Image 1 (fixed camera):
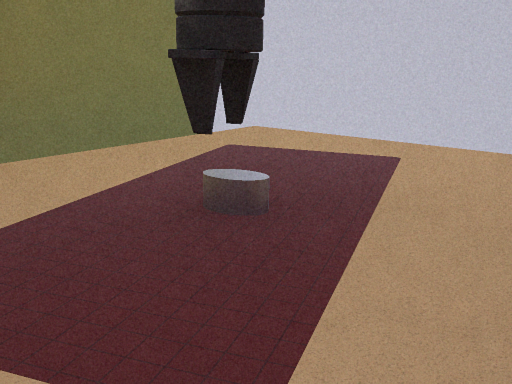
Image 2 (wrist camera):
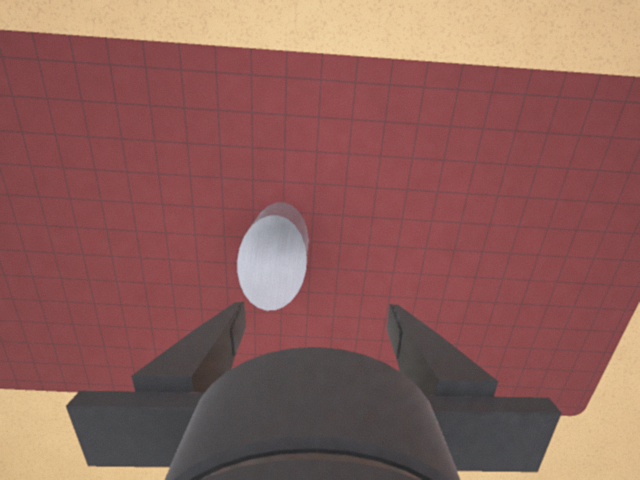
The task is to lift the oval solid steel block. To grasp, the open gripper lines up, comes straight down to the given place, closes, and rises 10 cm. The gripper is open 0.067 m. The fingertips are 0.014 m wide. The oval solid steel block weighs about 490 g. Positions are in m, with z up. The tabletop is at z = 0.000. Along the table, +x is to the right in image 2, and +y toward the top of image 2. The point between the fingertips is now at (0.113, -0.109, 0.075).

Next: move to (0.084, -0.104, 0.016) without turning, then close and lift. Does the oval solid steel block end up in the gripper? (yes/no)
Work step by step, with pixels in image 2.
Open fingertips: (221, 254) and (324, 256)
Their height above the table: 0.016 m
Way in: clear.
The fingers overlap it by 0.016 m from their tips.
Width at the pads: 0.041 m
Once gripped, the pads press on it head-on.
Weight: about 490 g
Center of mass: (275, 255), 0.000 m horizontally from the middle of where it's gripped
The pads can hold that.
Answer: yes
